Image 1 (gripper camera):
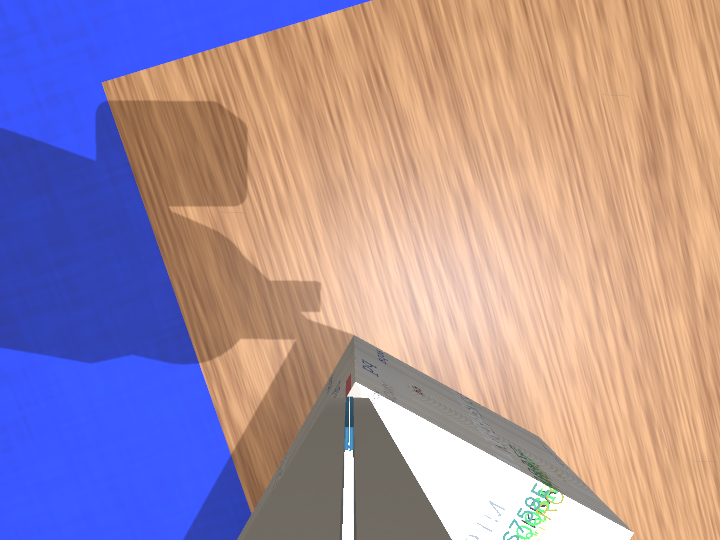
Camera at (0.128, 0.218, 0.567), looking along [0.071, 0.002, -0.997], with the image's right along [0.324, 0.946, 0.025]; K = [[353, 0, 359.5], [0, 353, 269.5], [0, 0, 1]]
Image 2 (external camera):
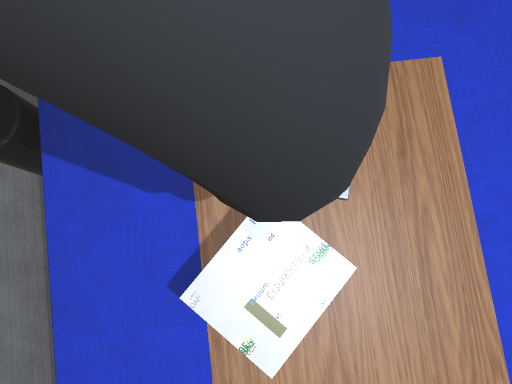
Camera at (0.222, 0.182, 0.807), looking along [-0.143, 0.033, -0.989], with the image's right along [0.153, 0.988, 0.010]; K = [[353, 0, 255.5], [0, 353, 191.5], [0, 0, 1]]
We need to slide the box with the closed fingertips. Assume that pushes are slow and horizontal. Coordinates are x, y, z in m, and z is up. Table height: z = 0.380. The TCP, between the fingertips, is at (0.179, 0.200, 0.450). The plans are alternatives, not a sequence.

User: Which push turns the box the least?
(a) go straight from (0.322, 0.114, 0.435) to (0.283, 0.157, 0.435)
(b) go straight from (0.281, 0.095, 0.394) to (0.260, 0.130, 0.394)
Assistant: (a)

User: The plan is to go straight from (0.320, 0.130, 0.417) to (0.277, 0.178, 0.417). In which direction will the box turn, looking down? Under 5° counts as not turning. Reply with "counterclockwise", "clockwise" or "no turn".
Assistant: no turn

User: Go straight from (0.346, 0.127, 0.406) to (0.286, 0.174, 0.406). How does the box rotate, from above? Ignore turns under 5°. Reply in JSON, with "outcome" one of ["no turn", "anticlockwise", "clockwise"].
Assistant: {"outcome": "no turn"}

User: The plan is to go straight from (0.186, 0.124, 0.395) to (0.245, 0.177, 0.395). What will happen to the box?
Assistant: It slides along with almost no turn.

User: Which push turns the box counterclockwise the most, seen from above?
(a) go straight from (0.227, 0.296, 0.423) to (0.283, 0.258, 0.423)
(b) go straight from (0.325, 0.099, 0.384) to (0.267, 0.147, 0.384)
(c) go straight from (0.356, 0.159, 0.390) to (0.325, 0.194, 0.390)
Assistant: (c)

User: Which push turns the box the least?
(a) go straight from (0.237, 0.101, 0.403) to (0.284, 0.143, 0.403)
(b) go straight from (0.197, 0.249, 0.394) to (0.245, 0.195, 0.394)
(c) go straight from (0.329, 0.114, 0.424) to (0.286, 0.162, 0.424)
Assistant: (c)
